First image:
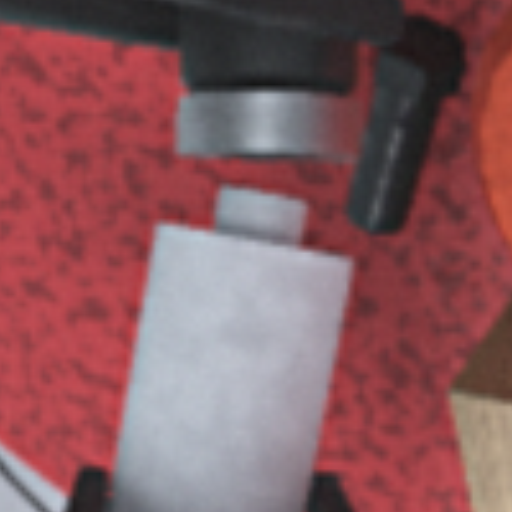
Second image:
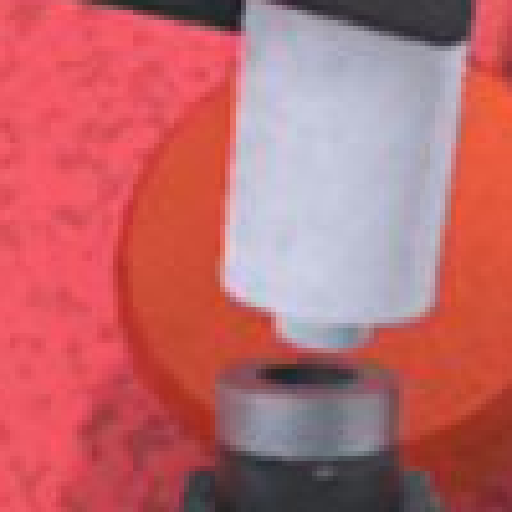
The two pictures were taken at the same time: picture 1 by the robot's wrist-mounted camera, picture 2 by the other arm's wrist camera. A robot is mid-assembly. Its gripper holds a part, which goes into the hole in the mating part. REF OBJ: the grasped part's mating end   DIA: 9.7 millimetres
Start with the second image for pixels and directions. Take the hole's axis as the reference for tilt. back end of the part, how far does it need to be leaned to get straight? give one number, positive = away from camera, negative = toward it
+7°
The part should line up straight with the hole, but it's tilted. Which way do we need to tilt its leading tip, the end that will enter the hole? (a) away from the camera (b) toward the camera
b
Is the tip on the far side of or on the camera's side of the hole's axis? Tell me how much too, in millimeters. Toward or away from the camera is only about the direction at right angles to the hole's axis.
0.6 mm to the far side
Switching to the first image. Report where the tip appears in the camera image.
x=264, y=195
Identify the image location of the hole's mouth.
x=268, y=156
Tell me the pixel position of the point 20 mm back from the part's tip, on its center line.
x=231, y=371
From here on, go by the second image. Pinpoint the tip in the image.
x=321, y=334
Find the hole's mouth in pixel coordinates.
x=308, y=374
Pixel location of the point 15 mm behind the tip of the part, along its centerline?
x=337, y=197
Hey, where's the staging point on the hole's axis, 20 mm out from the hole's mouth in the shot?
x=309, y=186
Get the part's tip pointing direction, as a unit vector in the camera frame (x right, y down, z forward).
[-0.07, 0.88, 0.47]
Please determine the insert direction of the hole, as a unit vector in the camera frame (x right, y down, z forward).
[0.01, 0.94, 0.35]
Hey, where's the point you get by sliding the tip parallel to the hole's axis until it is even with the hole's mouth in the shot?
x=321, y=373
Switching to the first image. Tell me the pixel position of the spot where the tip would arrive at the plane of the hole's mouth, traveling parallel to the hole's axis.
x=264, y=157
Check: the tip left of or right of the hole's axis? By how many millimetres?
0.4 mm left
